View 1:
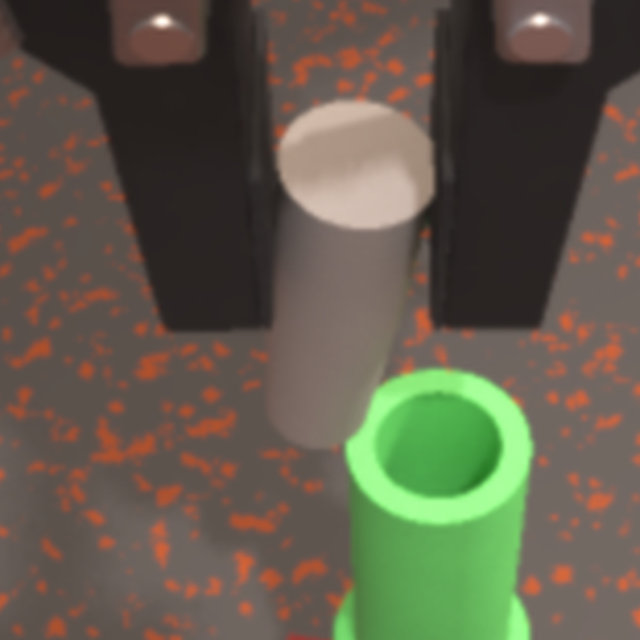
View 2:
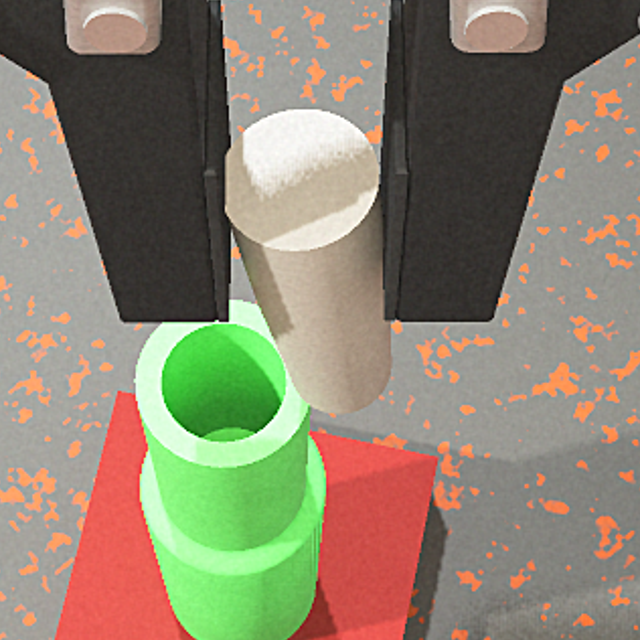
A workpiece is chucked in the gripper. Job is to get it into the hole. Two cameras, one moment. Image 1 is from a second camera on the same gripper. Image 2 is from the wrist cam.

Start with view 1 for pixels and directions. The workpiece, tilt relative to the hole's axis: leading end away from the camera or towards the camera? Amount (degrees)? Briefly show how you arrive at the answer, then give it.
Leading end at [317, 403]
30 mm back along its center line: [344, 249]
If it were straight, that would be at [306, 229]
The difference has a component of 18.8 px towards the camera
At about 7.59 px/mm, that's 18.8 / 7.59 = 2.5 mm
Its rear end leans asin(2.5 / 30) = 5° that way, so its leading end points away from the camera
Answer: Away, 5°

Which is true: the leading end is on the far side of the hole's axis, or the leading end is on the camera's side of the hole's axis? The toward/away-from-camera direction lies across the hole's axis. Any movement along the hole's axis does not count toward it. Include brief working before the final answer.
View 1: leading end at [317, 403], hole at [438, 444]
View 2: leading end at [340, 366], hole at [223, 382]
Let g be the gap along the axis, d the offset away from view 1's camera, and s the offset to the right in view 1
s ≈ -14.0 mm
In view 1 it looks 4.2 mm out along the axis: 0.56 g + 0.83 d + 0.05 s = 4.2
In view 2 it looks 0.6 mm out along the axis: 0.32 g - 0.94 d + 0.09 s = 0.6
Solving: g = 7.8 mm, d = 0.7 mm
Answer: Far side

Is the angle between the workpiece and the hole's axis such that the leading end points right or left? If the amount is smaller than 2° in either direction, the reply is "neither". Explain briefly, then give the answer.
Leading end at [317, 403]
30 mm back along its center line: [344, 249]
If it were straight, that would be at [306, 229]
The difference has a component of 37.3 px right
At about 9.97 px/mm, that's 37.3 / 9.97 = 3.7 mm
Its rear end leans asin(3.7 / 30) = 7° that way, so its leading end points left
Answer: Left

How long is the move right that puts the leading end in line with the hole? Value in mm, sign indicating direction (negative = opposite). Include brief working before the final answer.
Leading end at [317, 403], hole at [438, 444]
Gap along the axis ≈ 7.7 mm
Pushed straight in, it lands at [319, 441]
Its miss has a component of 118.9 px left
Scale that way ≈ 8.5 px/mm
Offset = 118.9 / 8.5 = 14.0 mm
Answer: +14.0

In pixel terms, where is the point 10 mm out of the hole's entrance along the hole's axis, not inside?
[440, 394]

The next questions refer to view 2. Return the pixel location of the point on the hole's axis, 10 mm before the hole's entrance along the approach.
[221, 354]

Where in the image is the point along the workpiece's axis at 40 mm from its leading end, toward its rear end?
[303, 199]

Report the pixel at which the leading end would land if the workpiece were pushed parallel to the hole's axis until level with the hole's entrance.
[338, 387]

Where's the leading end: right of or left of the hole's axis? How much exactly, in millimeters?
Right, 14.0 mm

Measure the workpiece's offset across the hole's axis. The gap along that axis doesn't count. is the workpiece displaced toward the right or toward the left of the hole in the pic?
toward the right
